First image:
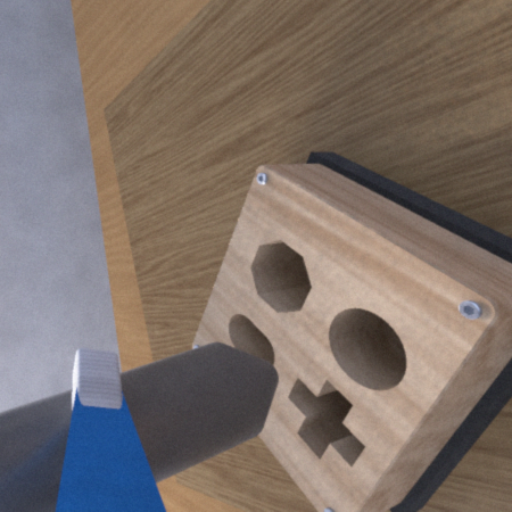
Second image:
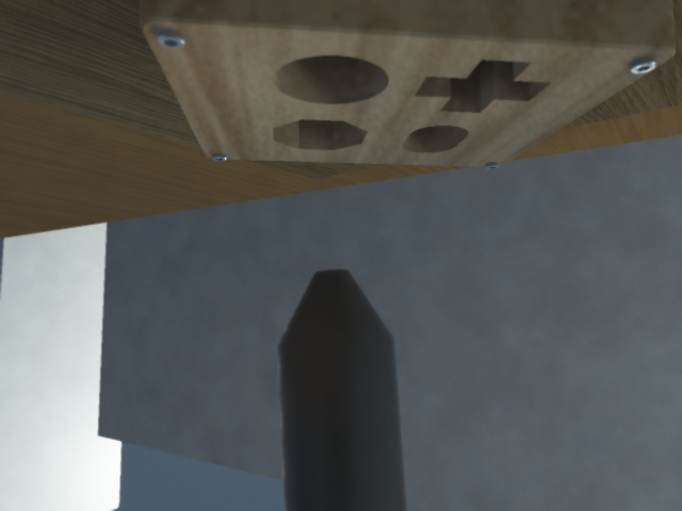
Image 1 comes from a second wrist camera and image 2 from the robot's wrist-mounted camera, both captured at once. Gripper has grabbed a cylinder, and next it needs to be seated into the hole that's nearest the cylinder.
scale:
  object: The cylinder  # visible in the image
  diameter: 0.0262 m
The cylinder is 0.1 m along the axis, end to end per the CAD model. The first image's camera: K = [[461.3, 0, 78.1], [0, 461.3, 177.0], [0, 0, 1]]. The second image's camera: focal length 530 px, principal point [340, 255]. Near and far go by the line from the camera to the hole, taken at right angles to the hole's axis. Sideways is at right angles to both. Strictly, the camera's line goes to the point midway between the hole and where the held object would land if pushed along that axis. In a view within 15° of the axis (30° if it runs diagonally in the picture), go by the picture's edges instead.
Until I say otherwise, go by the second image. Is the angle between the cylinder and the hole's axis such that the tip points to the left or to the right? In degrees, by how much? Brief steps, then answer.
Tip at [331, 271]
30 mm back along its center line: [339, 406]
If it were straight, that would be at [331, 406]
The difference has a component of 8.3 px to the right
At about 4.52 px/mm, that's 8.3 / 4.52 = 1.8 mm
Its rear end leans asin(1.8 / 30) = 3° that way, so its tip points to the left
Answer: Left, 3 deg

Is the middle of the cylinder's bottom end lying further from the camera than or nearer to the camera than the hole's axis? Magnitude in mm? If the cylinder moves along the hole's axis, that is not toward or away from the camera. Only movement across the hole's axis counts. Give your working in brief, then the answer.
The second image: tip at [331, 271], hole at [331, 82]
The first image: tip at [268, 373], hole at [364, 348]
Let g be the gap along the axis, d the offset away from the second image's camera, and s the offset to the right in the second image
s ≈ 0.2 mm
In the second image it looks 41.0 mm out along the axis: 0.92 g + 0.4 d = 41.0
In the first image it looks -0.7 mm across the axis (down is positive): -0.8 d + 0.6 s = -0.7
Solving: g = 44.1 mm, d = 1.0 mm
Answer: Further, 1.0 mm

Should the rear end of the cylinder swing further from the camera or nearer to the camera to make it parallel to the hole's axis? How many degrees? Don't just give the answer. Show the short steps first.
If it were straight, the cylinder would be seen about 86° from end-on
It's seen about 84° from end-on
Its rear end leans 86 - 84 = 2° nearer to the camera, so its tip points further from the camera
Answer: Further, 2 deg
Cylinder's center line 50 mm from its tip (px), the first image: [128, 428]
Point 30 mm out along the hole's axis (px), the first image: [303, 365]
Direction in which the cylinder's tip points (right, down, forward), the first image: [0.89, -0.10, 0.44]
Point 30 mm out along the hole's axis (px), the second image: [331, 208]
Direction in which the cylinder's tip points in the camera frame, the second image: [-0.06, -0.99, 0.13]
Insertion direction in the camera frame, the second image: [0.00, -1.00, 0.10]
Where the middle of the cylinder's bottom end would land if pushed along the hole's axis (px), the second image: [332, 84]
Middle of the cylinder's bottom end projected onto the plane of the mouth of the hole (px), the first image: [361, 346]
